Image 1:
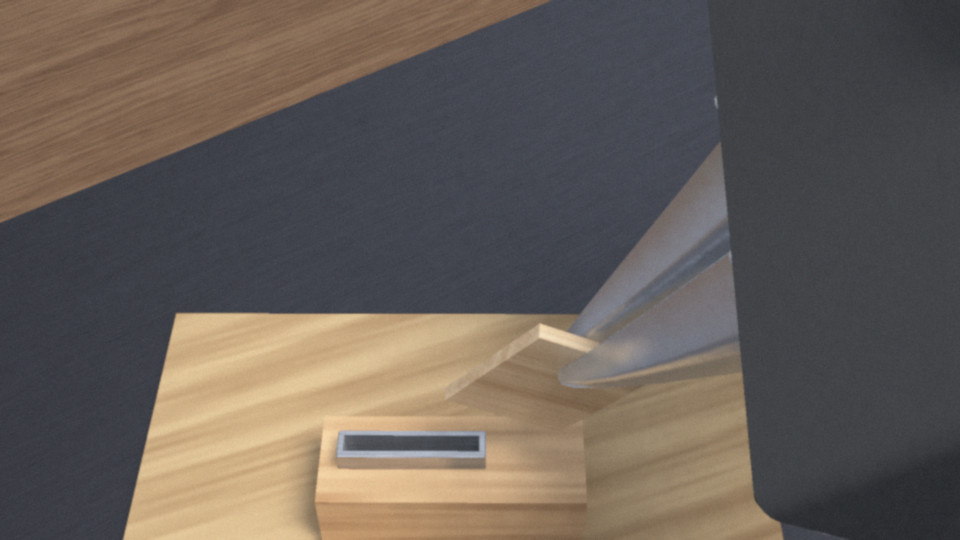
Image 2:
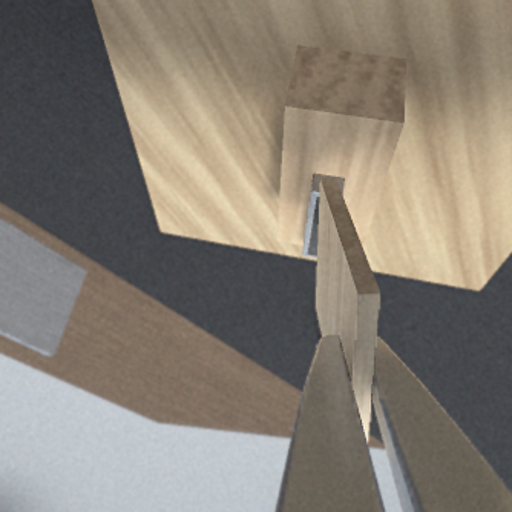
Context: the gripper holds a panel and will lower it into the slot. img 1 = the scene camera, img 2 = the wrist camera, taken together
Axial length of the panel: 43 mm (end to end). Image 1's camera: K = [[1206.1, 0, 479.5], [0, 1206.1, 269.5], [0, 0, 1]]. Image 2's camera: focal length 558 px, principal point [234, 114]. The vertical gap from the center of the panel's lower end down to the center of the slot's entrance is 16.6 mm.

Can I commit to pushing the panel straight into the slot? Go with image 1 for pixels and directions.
Not yet. Swing the panel's back end 31.6 deg left and 14.9 deg away from the camera, pivoting on its leading end. Twist it 2.6 deg clockwise, as seen from its back end. Shift the panel 25 mm left and 2 mm away from the camera. Then push it straight in.
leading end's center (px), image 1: [503, 410]
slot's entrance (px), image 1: [411, 443]
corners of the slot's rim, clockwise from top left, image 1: [344, 435], [479, 435], [479, 451], [342, 450]
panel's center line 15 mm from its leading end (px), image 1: [536, 390]
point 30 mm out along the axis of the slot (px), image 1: [405, 375]
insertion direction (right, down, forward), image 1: [0.01, 0.68, 0.74]
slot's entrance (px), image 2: [320, 229]
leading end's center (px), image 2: [325, 244]
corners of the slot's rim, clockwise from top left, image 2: [316, 196], [335, 199], [323, 257], [307, 254]
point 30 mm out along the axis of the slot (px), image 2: [307, 331]
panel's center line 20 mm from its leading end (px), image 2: [339, 296]
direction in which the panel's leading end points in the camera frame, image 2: [0.00, -0.33, 0.94]
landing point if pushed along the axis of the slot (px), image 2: [332, 186]
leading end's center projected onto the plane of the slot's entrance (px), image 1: [503, 446]
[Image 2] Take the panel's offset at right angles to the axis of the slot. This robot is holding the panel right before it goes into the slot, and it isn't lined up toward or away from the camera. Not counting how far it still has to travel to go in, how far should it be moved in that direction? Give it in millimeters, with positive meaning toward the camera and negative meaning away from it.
-25 mm
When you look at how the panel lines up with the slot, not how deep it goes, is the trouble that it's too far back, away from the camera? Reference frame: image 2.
No
